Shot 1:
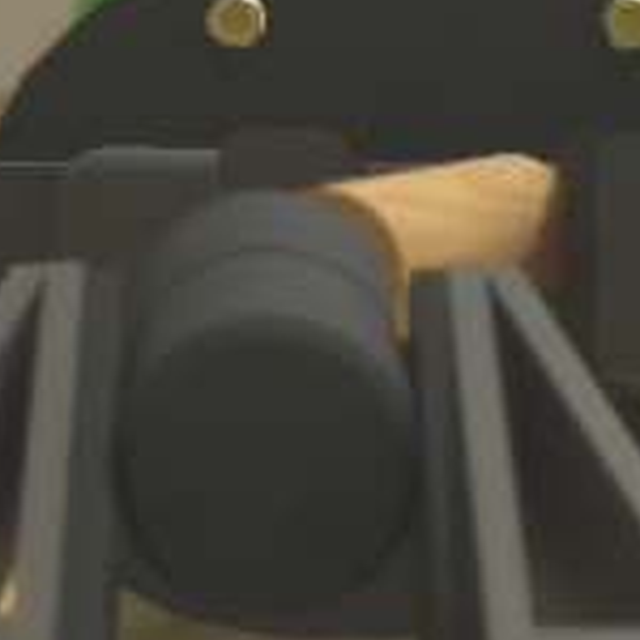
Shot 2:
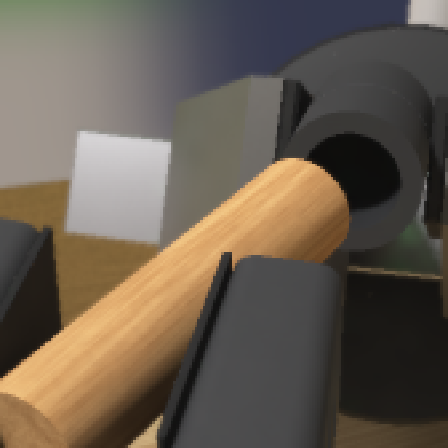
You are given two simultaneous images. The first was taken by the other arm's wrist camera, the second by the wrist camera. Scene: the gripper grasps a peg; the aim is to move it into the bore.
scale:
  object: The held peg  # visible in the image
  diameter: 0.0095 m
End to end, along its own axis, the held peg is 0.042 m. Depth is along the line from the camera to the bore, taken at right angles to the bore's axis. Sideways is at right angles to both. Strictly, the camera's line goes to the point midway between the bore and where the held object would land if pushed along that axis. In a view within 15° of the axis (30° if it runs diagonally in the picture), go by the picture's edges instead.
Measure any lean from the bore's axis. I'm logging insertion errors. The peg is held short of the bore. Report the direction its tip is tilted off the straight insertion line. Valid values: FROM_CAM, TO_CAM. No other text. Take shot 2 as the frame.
TO_CAM
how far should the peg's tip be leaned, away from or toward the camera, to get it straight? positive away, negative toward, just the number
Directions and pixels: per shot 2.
+16°
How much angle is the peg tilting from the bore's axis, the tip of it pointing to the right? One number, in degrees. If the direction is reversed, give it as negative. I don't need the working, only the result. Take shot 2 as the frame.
+16
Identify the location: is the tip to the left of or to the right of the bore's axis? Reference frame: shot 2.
Left
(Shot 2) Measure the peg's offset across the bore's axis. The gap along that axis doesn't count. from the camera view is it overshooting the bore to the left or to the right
to the left
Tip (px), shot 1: (322, 274)
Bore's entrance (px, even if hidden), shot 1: (263, 322)
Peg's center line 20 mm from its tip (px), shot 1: (421, 248)
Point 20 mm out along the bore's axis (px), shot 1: (260, 226)
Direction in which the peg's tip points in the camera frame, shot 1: [-0.33, -0.13, -0.93]
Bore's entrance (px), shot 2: (350, 182)
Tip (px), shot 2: (303, 207)
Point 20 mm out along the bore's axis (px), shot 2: (325, 250)
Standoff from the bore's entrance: 9.3 mm
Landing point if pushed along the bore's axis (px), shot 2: (316, 178)
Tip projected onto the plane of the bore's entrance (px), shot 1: (326, 321)
